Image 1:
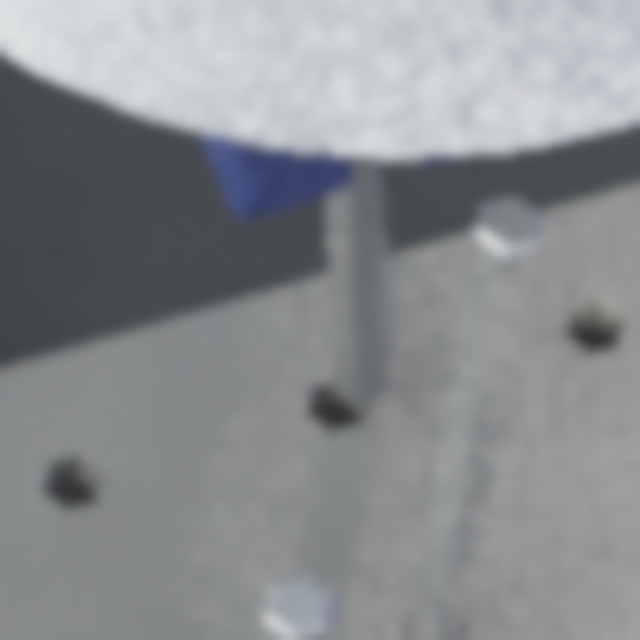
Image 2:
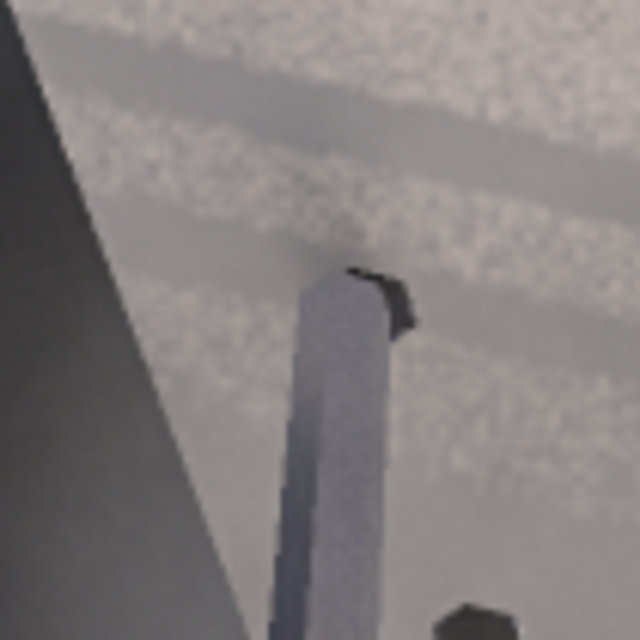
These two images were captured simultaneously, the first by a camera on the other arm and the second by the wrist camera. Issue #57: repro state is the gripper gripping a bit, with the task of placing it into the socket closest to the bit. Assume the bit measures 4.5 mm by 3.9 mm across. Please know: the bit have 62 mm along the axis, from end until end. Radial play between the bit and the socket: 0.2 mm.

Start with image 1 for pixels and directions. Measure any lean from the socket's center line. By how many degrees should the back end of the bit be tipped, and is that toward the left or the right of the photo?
5°, toward the right.

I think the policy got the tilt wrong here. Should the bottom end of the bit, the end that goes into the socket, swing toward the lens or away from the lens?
away

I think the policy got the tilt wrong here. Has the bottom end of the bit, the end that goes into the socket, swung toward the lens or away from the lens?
toward

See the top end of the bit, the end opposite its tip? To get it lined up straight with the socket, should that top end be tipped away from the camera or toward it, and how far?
Toward the camera, 3 degrees.

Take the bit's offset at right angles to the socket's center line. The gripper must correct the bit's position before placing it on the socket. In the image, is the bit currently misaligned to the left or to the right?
To the right

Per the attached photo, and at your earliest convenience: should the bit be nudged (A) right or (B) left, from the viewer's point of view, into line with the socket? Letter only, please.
B

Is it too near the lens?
No

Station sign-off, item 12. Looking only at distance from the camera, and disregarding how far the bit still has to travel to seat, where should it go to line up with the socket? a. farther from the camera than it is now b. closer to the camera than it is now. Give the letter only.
b

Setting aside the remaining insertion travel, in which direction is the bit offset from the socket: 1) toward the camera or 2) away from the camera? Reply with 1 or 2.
2
